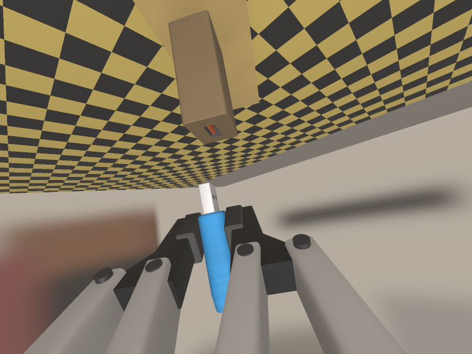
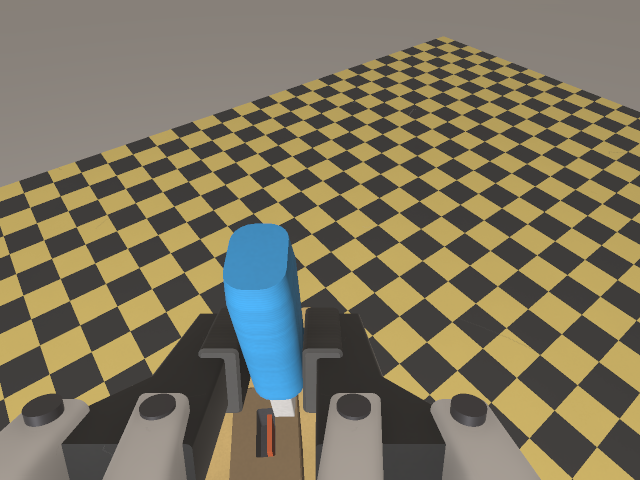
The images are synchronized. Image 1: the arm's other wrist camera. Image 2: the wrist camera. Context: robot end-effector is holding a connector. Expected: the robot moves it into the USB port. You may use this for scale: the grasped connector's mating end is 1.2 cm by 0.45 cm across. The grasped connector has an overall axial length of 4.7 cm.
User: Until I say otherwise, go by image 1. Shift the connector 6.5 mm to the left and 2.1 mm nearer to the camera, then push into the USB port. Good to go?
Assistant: Not yet. That move goes the wrong way. Twist the connector 5° anticlockwise, as seen from its rear end. Move the connector 6.5 mm to the right and 2.1 mm nearer to the camera. Then push it straight in.

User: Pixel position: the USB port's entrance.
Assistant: (213, 131)

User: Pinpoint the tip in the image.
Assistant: (207, 185)

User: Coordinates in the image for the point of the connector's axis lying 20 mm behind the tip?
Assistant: (216, 232)

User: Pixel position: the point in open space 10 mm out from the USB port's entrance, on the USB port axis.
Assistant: (217, 152)

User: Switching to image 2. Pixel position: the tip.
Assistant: (286, 390)

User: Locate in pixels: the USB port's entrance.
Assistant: (265, 431)

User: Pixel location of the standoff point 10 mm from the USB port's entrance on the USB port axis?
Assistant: (262, 417)

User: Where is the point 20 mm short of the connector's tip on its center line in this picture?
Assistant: (276, 346)

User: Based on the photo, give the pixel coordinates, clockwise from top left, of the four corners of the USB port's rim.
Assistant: (256, 409), (275, 407), (275, 456), (255, 457)

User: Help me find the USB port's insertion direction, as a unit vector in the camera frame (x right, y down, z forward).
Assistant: [0.00, 0.70, 0.72]

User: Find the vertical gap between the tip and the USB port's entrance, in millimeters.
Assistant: 22.9 mm

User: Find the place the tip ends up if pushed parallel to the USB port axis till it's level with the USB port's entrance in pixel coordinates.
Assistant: (291, 428)

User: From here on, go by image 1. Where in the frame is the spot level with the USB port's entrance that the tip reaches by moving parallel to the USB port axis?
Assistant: (199, 135)

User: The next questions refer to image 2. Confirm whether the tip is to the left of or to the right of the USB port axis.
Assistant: Right

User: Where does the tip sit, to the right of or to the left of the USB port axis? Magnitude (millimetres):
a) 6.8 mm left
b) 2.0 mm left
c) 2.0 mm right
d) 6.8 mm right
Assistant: d
